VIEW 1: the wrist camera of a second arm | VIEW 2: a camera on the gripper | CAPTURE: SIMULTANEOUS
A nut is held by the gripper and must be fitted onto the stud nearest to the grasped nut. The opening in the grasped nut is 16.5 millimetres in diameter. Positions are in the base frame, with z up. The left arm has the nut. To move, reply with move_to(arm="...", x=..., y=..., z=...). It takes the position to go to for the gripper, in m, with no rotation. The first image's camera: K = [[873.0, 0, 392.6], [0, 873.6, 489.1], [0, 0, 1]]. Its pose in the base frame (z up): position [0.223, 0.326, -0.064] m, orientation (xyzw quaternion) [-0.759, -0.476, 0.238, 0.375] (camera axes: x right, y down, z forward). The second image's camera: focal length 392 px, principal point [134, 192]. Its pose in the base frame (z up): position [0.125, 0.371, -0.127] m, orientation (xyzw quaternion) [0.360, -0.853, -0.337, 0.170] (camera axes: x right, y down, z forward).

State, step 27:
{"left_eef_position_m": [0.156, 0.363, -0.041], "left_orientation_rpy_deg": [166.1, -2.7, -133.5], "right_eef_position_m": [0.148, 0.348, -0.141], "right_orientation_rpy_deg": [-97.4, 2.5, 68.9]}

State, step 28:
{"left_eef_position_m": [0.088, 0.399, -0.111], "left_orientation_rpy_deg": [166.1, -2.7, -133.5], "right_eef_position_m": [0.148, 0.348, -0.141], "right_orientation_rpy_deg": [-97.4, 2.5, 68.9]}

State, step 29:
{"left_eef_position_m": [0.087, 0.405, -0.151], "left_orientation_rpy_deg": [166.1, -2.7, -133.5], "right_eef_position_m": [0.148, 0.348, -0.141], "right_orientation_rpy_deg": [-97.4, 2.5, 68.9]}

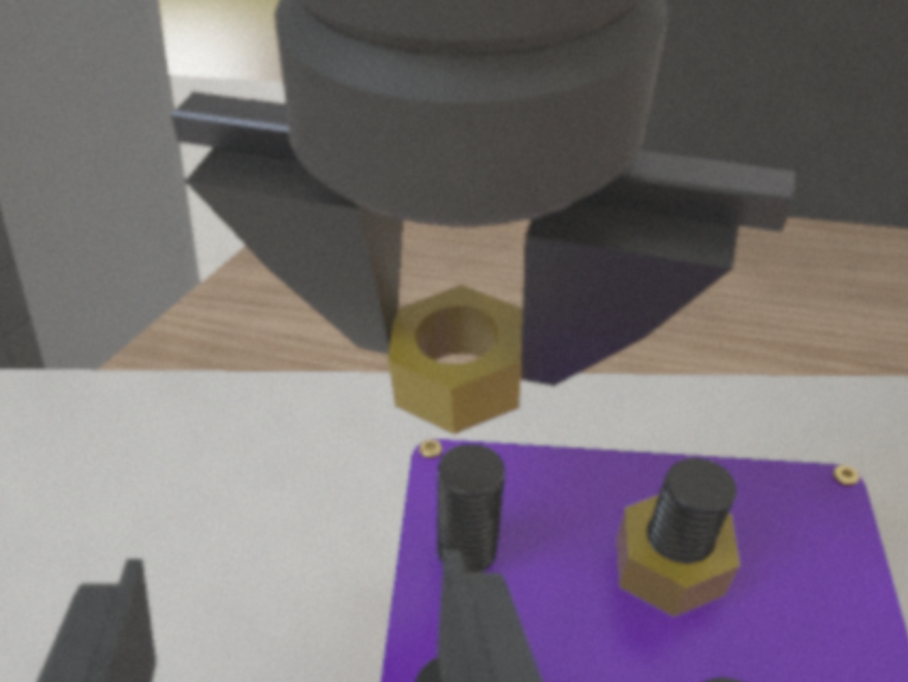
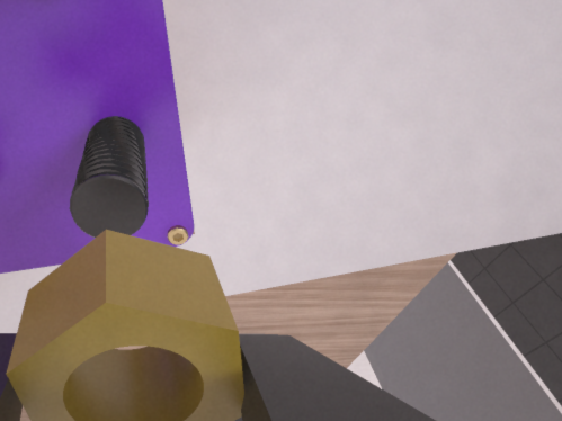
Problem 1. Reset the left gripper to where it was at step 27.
move_to(arm="left", x=0.156, y=0.363, z=-0.041)
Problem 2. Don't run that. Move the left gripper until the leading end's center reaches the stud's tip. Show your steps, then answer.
Now at [0.087, 0.405, -0.151]
Move by [-0.001, 0.005, -0.024]
x: 0.087 - 0.001 = 0.086
y: 0.405 + 0.005 = 0.410
z: -0.151 - 0.024 = -0.175
So: move_to(arm="left", x=0.086, y=0.410, z=-0.175)
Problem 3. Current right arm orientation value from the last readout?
[-97.4, 2.5, 68.9]
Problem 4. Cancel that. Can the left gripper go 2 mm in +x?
move_to(arm="left", x=0.089, y=0.405, z=-0.151)
